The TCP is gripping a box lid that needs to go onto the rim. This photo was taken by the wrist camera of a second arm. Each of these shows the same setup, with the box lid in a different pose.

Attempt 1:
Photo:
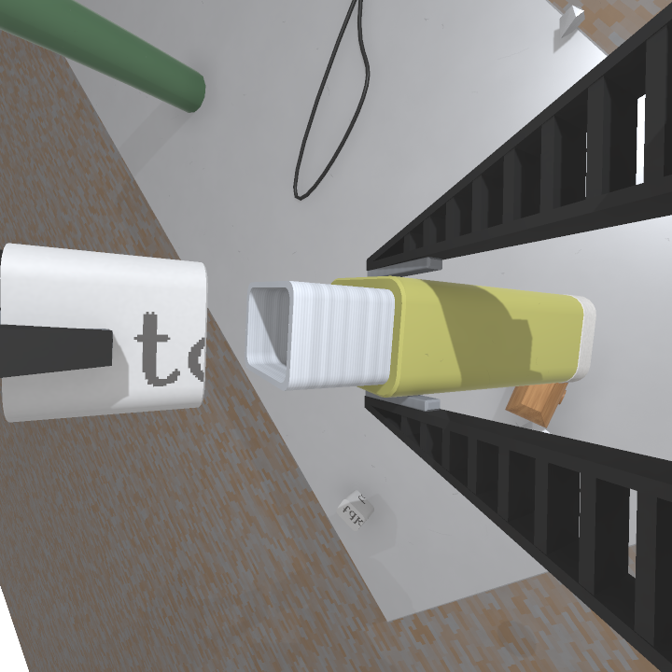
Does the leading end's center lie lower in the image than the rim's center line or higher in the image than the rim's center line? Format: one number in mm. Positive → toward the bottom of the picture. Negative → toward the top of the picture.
0
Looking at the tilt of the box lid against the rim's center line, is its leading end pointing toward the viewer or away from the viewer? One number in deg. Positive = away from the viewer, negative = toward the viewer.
0
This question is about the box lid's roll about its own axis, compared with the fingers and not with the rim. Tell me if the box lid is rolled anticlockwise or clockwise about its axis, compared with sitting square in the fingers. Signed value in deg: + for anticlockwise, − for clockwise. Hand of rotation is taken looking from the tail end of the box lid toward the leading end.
0
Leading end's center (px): [190, 329]

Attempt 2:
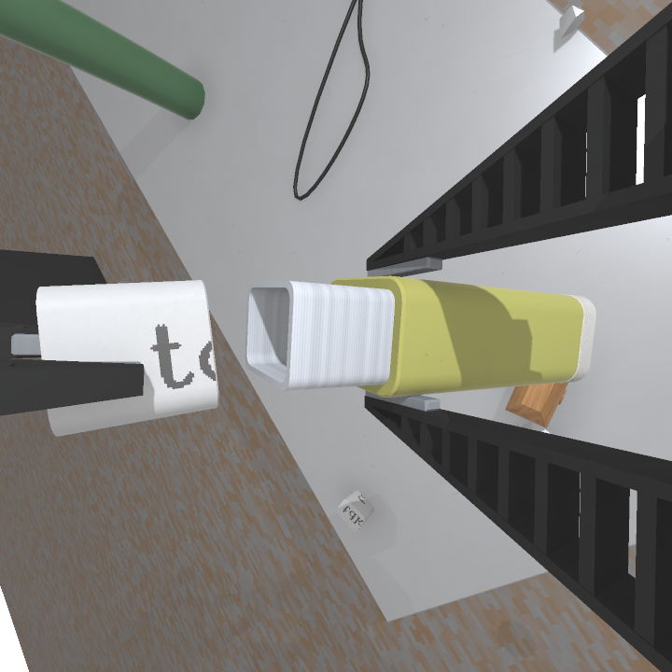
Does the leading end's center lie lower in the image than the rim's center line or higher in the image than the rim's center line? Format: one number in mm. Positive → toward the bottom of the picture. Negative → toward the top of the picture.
4
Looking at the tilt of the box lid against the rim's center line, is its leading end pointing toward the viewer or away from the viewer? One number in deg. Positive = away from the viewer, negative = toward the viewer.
-4
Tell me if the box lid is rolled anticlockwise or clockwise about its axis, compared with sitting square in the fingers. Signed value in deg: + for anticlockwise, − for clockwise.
11
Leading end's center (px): [203, 347]

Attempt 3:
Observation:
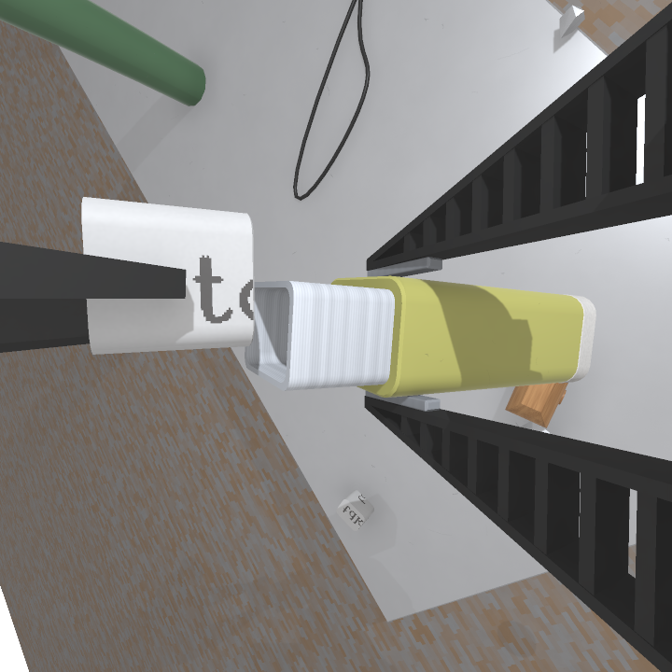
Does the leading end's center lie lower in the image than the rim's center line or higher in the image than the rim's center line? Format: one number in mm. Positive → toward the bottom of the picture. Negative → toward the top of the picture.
-10
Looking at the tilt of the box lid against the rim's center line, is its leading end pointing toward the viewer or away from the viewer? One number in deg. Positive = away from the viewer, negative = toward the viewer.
-3
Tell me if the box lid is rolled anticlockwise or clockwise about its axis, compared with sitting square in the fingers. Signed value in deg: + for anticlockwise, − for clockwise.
0
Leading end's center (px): [234, 282]

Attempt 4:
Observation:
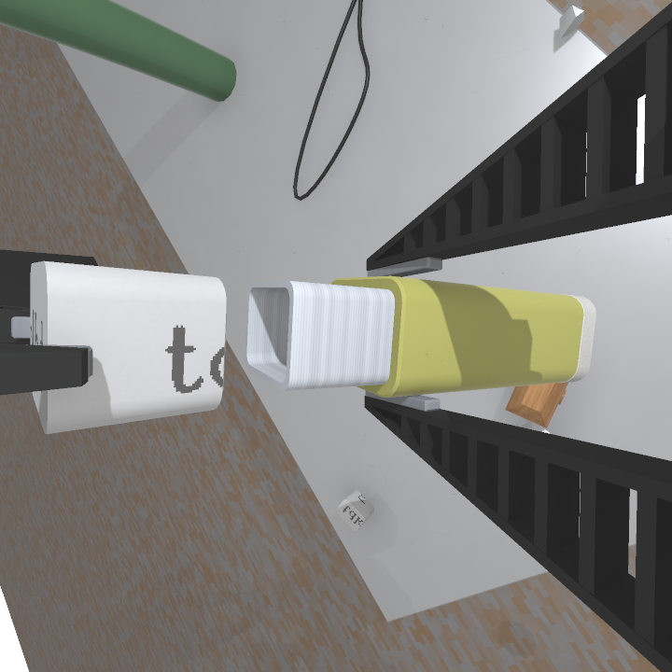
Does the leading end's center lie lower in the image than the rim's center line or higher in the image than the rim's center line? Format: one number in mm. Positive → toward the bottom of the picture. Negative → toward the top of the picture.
1
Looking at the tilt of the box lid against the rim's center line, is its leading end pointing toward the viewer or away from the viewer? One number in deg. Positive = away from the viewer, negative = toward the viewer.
12
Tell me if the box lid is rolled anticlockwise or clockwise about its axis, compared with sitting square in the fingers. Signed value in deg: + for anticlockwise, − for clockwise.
0
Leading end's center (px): [191, 336]

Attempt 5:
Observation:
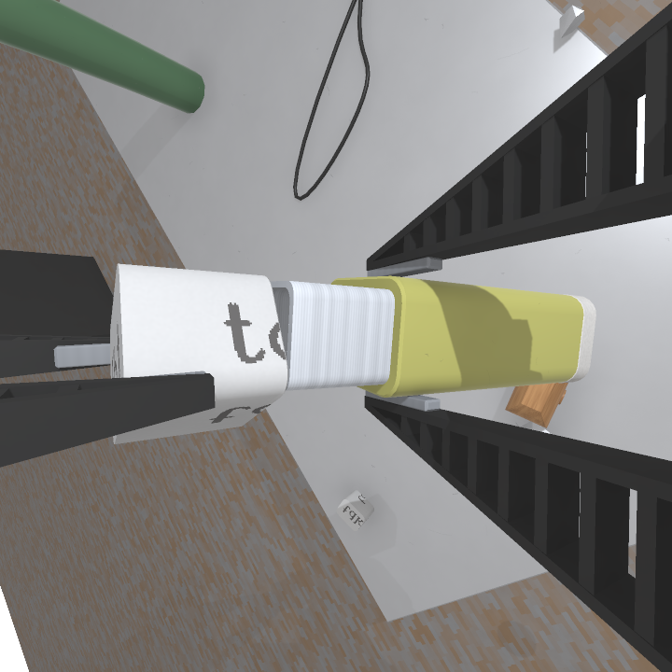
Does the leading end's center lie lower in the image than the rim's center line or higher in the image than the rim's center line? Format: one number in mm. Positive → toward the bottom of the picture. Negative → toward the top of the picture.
6
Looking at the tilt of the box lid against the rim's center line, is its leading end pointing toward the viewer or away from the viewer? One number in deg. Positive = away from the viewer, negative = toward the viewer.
3
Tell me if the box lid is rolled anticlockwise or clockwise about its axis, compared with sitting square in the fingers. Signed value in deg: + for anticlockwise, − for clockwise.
30
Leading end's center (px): [251, 356]

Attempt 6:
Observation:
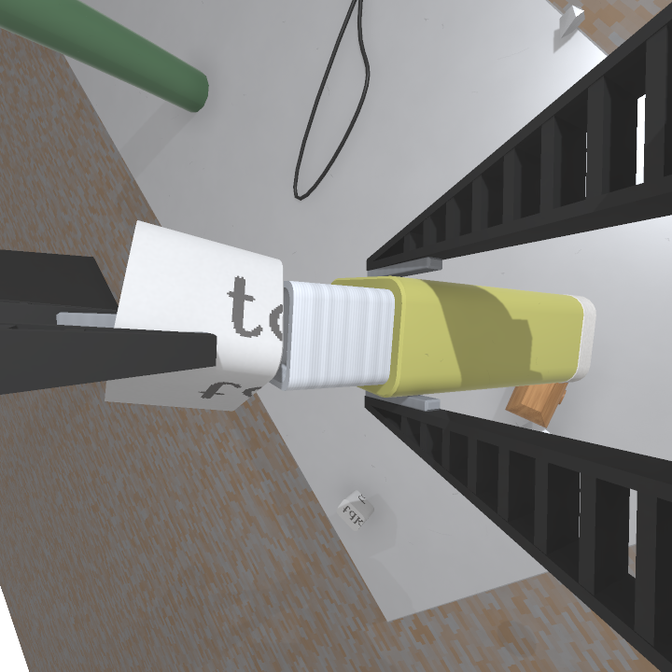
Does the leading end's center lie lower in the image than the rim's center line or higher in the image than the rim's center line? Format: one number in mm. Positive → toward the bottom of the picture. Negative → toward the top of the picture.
2
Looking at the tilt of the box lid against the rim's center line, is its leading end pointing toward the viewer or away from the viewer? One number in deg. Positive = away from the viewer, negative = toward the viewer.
-2
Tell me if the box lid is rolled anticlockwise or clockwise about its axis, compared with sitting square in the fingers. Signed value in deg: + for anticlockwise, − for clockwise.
29
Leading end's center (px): [254, 340]

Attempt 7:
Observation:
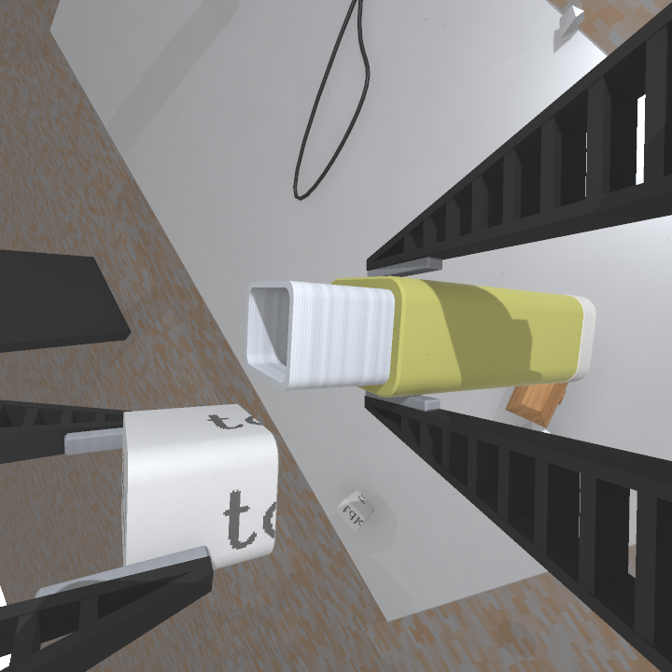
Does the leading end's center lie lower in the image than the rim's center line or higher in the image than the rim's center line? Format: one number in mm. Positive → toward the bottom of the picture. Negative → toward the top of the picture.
30
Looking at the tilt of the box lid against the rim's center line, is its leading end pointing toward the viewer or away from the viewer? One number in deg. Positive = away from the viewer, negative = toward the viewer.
1
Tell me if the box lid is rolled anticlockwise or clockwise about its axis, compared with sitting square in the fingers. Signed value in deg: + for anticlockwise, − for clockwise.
17
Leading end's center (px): [251, 469]

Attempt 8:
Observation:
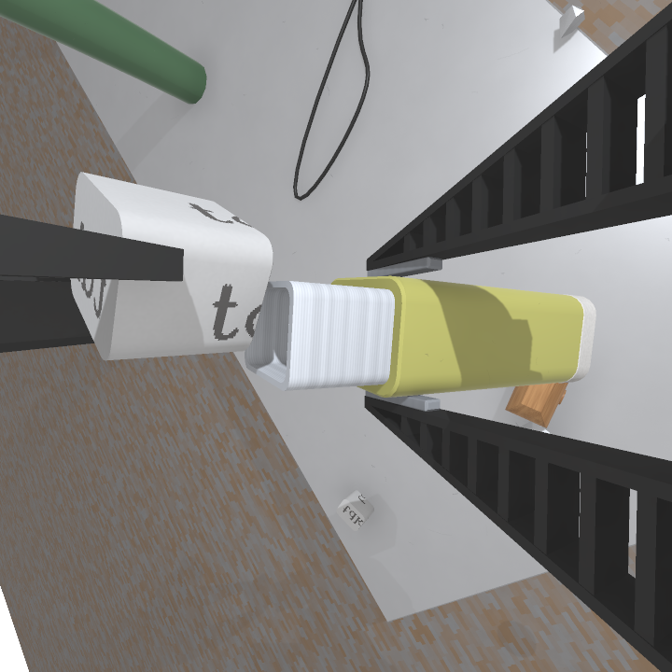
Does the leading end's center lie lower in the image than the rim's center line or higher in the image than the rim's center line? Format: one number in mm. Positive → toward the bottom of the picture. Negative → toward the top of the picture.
-12
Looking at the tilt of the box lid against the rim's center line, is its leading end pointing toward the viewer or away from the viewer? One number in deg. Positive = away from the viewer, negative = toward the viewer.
14
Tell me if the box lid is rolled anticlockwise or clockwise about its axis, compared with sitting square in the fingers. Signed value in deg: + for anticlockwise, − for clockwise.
-24
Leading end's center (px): [225, 272]
